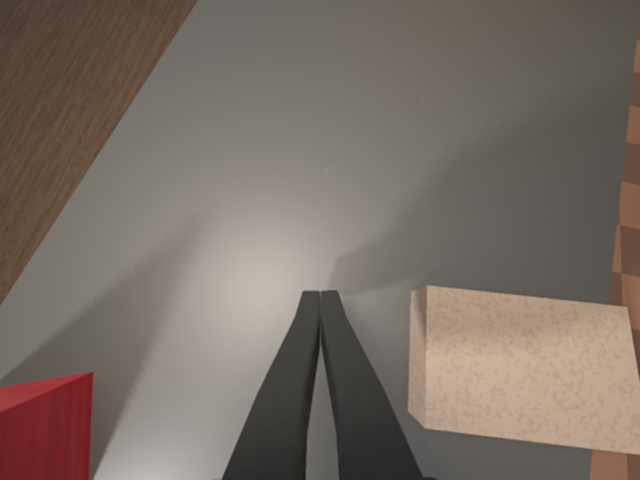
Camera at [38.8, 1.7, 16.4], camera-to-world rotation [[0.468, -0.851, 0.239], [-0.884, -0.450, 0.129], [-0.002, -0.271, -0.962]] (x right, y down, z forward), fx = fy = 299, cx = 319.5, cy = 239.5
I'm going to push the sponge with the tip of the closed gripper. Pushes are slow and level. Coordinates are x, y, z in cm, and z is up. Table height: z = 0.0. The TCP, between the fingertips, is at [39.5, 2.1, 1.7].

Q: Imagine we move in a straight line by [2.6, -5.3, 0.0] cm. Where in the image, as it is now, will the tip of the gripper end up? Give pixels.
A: [443, 308]

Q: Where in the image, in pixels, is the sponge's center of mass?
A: [513, 361]

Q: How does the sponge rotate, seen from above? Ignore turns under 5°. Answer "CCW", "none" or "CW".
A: CW

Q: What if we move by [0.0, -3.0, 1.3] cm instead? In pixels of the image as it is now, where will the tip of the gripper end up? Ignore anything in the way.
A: [381, 335]

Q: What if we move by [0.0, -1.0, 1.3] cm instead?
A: [340, 313]

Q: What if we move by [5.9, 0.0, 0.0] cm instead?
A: [373, 203]

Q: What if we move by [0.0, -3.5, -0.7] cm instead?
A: [383, 339]

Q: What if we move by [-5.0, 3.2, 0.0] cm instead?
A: [205, 370]
